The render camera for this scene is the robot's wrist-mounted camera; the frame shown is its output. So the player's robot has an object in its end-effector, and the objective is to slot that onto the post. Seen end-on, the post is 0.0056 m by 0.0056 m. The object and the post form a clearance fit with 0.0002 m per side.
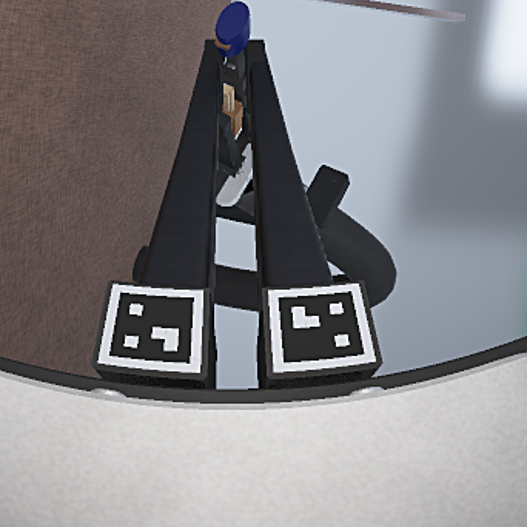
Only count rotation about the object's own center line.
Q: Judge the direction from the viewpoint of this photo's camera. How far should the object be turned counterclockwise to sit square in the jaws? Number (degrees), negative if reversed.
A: 27
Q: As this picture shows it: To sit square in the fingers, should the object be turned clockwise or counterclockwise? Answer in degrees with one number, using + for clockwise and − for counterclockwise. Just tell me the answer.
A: -27
